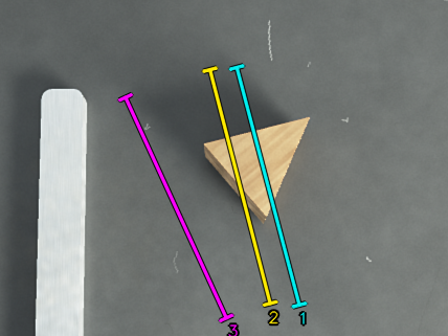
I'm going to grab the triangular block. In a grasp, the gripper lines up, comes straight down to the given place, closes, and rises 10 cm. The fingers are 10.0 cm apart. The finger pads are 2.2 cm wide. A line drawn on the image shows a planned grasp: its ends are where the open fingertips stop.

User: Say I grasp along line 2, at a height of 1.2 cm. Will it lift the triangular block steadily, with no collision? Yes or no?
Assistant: Yes
